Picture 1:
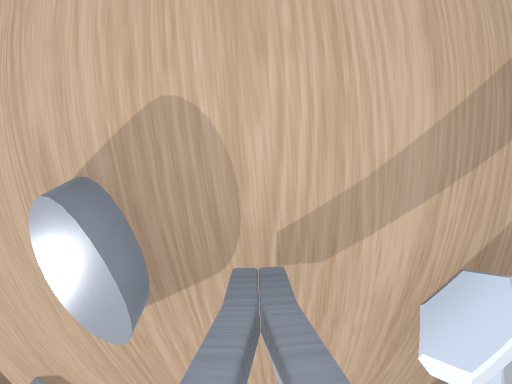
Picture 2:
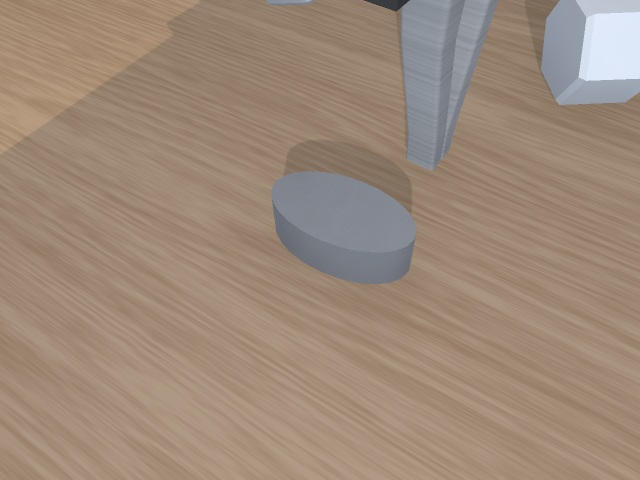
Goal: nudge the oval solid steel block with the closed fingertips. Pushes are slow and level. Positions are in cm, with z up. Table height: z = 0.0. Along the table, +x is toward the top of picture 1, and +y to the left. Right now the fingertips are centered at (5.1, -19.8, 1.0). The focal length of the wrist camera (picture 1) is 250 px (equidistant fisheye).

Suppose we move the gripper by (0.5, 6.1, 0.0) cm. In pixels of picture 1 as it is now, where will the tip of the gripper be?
(113, 267)

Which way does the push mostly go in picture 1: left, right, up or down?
left

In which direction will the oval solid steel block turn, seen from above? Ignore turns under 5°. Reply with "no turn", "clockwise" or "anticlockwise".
no turn

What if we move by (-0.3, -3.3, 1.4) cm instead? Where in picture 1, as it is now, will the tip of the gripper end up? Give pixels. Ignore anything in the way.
(348, 308)

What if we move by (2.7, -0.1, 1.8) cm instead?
(264, 251)

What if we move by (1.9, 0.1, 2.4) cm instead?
(258, 289)
